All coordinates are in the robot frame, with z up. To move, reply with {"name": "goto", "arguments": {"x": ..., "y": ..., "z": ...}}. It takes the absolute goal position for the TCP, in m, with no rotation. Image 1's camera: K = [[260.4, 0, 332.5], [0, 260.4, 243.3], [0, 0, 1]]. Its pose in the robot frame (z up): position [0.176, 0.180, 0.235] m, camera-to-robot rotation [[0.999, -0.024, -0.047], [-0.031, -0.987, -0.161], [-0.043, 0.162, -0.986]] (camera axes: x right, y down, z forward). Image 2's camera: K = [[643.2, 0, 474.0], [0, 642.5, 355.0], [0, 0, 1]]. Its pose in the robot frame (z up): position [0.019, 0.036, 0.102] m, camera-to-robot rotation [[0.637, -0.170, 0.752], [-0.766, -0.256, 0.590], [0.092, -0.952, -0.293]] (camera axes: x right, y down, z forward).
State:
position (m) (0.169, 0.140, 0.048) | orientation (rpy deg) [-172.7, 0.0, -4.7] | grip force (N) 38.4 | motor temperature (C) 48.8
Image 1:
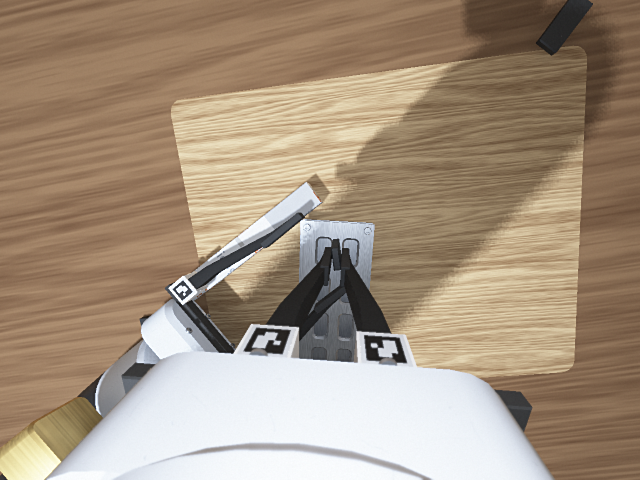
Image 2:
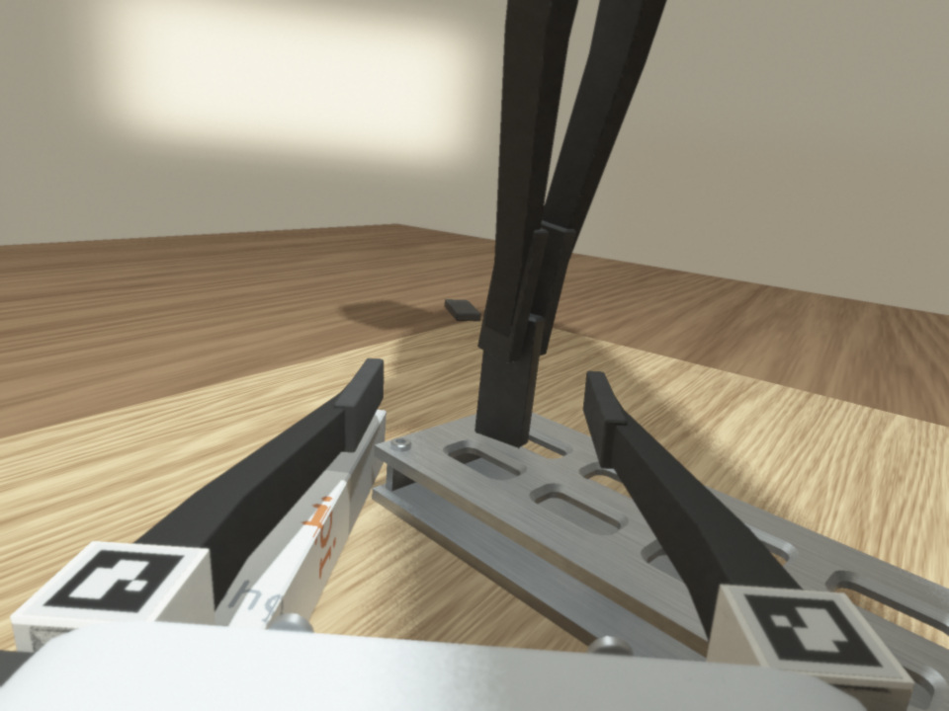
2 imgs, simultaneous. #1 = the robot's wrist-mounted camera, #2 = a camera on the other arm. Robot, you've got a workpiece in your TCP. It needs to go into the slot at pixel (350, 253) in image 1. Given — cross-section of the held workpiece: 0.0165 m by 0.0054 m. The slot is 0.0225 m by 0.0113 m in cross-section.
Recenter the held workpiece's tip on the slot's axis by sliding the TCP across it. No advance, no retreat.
{"name": "goto", "arguments": {"x": 0.180, "y": 0.135, "z": 0.048}}

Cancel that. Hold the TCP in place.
{"name": "goto", "arguments": {"x": 0.169, "y": 0.140, "z": 0.048}}
